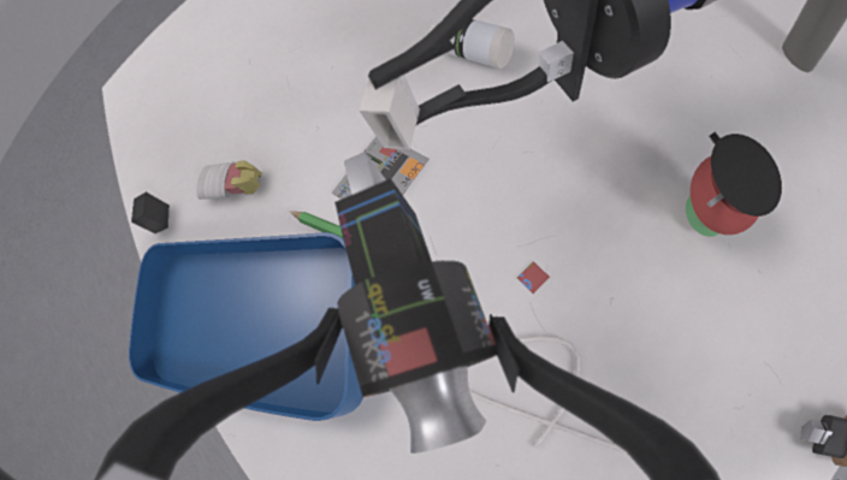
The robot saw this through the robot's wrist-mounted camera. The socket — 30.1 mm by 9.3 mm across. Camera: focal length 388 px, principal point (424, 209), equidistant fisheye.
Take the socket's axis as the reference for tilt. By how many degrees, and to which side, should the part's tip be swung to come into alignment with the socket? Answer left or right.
25.4 degrees, right
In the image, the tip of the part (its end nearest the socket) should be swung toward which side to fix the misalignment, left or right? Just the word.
right
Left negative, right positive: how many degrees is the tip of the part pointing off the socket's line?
-25.4°
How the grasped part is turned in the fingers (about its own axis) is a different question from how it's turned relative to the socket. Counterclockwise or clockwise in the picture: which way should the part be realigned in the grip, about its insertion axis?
clockwise
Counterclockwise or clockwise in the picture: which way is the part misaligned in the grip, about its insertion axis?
counterclockwise
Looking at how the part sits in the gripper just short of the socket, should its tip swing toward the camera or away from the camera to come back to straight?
Its tip should swing 17.6° toward the camera.
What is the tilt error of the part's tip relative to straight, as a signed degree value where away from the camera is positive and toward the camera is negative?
+17.6°
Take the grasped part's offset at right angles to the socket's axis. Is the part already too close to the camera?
Yes
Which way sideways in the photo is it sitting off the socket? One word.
left
